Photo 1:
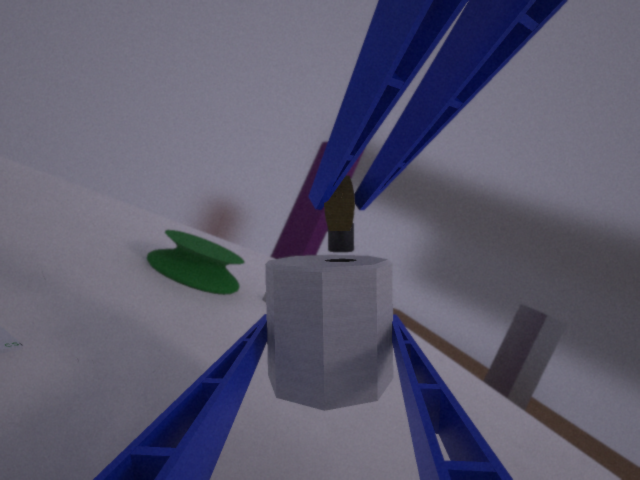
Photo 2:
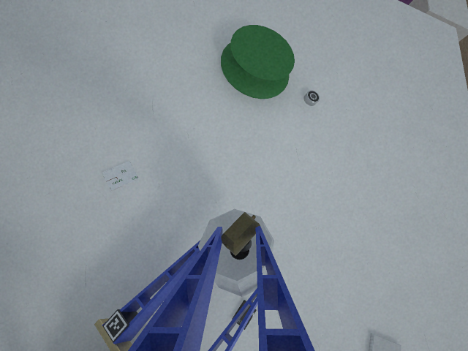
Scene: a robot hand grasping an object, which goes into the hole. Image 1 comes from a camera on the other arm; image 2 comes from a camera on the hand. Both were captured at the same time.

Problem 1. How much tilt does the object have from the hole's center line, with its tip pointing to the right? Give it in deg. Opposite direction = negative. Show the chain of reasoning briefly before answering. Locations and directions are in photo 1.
Tip at (341, 250)
30 mm back along its center line: (340, 187)
If it were straight, that would be at (340, 187)
The difference has a component of 0.5 px to the right
At about 2.14 px/mm, that's 0.5 / 2.14 = 0.2 mm
Its rear end leans asin(0.2 / 30) = 0° that way
So: 0
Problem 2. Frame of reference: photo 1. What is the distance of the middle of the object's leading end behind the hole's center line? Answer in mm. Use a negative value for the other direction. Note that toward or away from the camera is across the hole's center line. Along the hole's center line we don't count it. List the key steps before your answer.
Photo 1: tip at (341, 250), hole at (340, 260)
Photo 2: tip at (243, 243), hole at (239, 249)
Let g be the gap along the axis, d the offset away from photo 1's camera, and s the offset to the right in photo 1
s ≈ 0.2 mm
In photo 1 it looks 4.5 mm out along the axis: 0.99 g + 0.11 d = 4.5
In photo 2 it looks 3.9 mm across the axis (right is positive): 0.8 d + 0.6 s = 3.9
Solving: g = 4.0 mm, d = 4.7 mm
So: 4.7
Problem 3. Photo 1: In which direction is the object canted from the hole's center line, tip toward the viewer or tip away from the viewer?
away
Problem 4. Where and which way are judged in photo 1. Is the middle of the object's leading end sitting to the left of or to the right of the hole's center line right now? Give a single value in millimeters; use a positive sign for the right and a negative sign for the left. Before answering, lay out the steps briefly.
Tip at (341, 250), hole at (340, 260)
Gap along the axis ≈ 4.0 mm
Pushed straight in, it lands at (341, 259)
Its miss has a component of 0.4 px to the right
Scale that way ≈ 2.14 px/mm
Offset = 0.4 / 2.14 = 0.2 mm
So: 0.2
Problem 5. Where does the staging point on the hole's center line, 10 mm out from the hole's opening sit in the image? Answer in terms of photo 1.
(340, 238)
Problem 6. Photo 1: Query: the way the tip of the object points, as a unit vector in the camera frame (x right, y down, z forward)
[0.01, 1.00, 0.10]
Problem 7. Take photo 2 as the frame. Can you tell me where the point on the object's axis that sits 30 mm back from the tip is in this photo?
(239, 229)
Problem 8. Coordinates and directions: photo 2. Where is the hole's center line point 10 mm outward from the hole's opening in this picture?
(238, 245)
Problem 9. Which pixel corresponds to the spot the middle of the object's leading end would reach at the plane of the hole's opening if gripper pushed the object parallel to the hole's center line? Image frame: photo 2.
(243, 245)
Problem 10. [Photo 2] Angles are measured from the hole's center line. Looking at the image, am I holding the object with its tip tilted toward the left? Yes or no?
No
